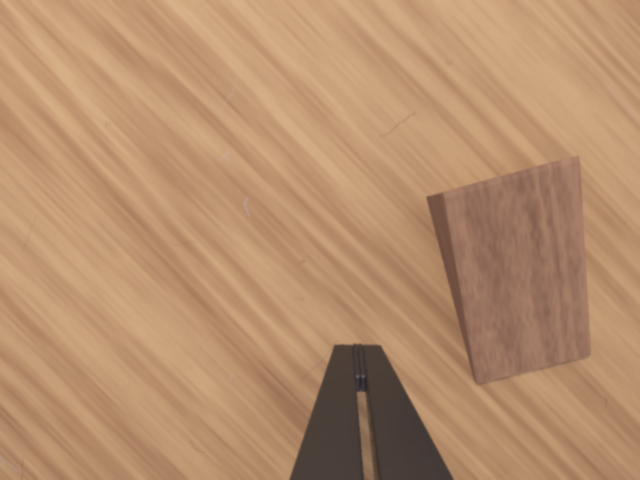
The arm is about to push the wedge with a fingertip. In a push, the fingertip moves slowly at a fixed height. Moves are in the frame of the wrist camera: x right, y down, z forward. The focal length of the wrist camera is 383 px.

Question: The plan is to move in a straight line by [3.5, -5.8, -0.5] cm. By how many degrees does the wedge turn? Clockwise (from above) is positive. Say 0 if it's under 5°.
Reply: 23
